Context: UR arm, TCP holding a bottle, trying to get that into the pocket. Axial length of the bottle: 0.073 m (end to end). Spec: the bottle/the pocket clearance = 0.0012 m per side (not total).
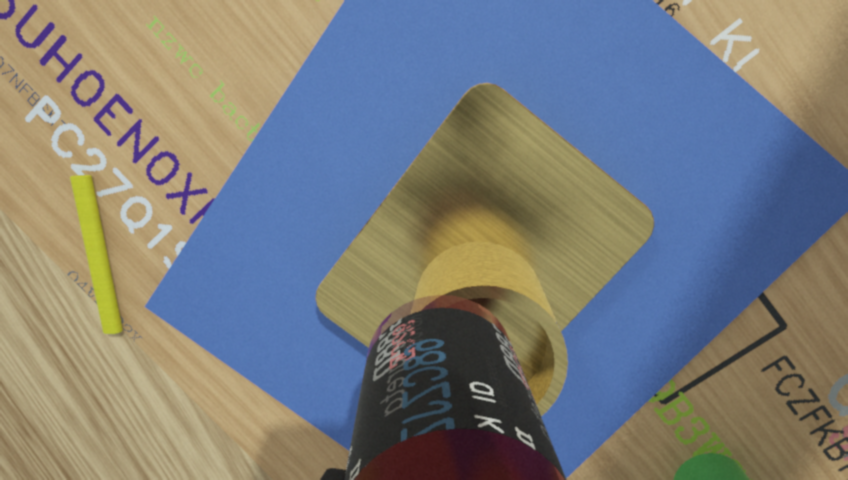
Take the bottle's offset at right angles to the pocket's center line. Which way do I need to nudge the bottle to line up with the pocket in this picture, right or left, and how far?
Right, 10 mm
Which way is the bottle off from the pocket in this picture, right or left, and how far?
Left, 10 mm
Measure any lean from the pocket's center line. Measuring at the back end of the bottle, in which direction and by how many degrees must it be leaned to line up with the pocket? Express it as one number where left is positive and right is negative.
+6°
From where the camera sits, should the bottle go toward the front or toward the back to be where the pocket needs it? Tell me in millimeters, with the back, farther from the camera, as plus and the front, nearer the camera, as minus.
+7 mm
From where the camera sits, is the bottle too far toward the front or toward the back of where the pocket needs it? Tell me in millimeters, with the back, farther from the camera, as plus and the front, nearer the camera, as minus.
-7 mm
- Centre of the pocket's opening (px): (483, 363)
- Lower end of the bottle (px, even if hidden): (439, 359)
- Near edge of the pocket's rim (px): (484, 298)
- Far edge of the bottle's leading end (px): (440, 414)
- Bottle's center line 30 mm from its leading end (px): (448, 444)
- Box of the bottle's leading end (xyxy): [376, 300, 502, 414]
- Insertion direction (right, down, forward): [0.08, -0.25, 0.97]
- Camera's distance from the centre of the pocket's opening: 13.3 cm
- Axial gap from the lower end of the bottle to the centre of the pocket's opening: 11 mm
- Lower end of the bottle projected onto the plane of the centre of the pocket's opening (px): (441, 337)
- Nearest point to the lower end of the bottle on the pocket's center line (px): (484, 387)
